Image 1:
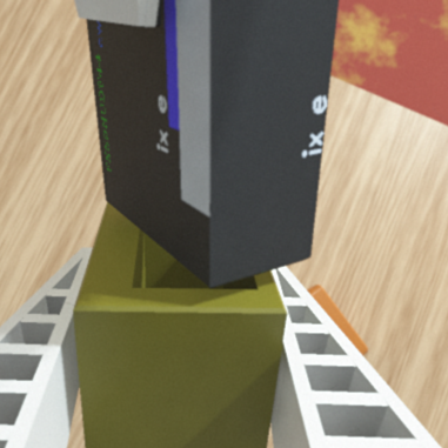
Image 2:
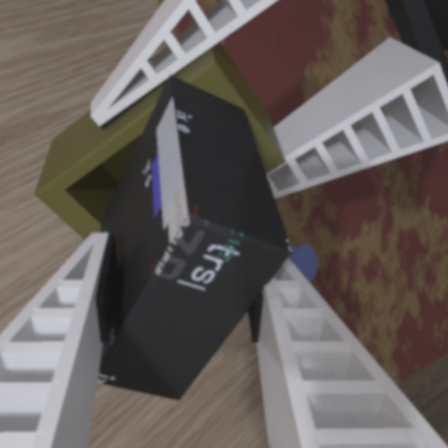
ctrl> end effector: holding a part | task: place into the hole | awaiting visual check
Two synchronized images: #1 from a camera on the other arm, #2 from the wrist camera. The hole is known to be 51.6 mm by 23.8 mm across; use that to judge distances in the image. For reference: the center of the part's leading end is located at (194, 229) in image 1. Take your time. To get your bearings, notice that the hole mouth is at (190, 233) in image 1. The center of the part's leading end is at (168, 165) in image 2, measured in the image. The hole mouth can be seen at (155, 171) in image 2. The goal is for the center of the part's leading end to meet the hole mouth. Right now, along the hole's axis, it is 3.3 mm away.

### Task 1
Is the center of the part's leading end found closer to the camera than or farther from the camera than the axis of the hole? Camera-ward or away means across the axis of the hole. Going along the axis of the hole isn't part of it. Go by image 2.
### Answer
Closer
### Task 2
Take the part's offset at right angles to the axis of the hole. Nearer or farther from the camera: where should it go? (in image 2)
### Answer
farther
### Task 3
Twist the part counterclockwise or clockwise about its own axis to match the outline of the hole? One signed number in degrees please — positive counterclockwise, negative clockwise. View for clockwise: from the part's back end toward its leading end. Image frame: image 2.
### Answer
-27
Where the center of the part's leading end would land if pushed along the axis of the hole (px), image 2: (168, 160)
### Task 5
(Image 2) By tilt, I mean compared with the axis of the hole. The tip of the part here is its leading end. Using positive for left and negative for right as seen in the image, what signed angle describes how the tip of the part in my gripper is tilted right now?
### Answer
2°
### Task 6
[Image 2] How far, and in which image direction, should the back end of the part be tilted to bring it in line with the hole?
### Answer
2° to the left
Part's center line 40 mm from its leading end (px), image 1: (191, 26)
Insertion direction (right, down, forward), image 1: [-0.03, 0.87, 0.49]
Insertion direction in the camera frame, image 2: [-0.07, -0.63, 0.77]
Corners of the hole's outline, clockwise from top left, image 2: (64, 189), (201, 89), (248, 152), (116, 240)
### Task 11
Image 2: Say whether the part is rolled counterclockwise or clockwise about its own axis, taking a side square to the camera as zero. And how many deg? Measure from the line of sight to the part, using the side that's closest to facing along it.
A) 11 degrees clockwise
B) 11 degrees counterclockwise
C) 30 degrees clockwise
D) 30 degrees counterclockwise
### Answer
C
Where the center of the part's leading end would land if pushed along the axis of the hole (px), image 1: (194, 243)
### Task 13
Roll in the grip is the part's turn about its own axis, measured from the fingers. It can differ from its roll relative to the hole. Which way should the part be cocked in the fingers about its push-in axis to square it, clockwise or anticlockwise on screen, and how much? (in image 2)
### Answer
anticlockwise, 26°
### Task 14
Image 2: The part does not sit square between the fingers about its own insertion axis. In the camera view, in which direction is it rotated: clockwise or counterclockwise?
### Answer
Clockwise
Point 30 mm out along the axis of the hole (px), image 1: (196, 98)
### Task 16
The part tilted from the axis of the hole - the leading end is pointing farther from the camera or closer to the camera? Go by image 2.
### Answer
Closer
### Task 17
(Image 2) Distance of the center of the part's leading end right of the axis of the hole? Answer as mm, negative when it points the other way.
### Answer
3.8
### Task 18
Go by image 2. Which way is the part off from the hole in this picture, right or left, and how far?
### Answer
Right, 3.8 mm
